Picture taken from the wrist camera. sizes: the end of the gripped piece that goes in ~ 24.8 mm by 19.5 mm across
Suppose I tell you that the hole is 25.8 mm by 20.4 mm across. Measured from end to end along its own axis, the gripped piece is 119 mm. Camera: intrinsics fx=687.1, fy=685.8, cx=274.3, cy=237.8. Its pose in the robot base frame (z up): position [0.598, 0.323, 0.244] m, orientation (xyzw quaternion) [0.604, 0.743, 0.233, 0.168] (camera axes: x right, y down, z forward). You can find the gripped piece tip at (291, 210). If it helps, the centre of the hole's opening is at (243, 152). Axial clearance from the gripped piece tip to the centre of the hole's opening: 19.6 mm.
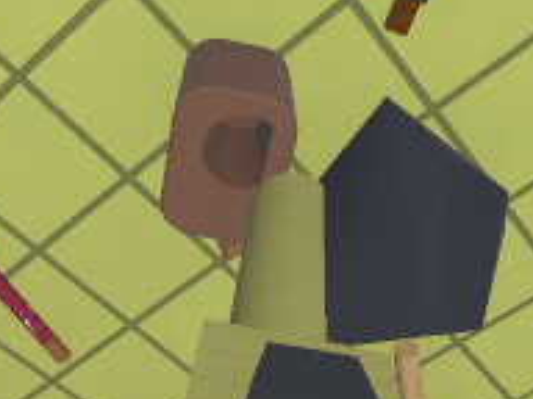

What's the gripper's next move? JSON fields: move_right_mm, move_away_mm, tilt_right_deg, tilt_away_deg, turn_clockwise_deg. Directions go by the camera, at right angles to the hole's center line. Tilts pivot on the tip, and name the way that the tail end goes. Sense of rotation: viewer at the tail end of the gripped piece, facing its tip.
{"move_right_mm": -14.2, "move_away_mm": -10.2, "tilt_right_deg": 5, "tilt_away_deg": 4, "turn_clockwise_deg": 1}
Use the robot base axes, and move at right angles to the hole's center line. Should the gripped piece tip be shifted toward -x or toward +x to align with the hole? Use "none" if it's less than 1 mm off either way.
-x
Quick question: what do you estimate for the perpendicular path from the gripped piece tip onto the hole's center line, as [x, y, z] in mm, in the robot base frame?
[-6.4, -16.3, 0.0]
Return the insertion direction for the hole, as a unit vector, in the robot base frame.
[0.00, 0.00, -1.00]
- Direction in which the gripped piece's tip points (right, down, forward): [0.05, -0.49, 0.87]
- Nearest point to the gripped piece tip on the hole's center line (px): (242, 182)
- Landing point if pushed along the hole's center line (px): (288, 179)
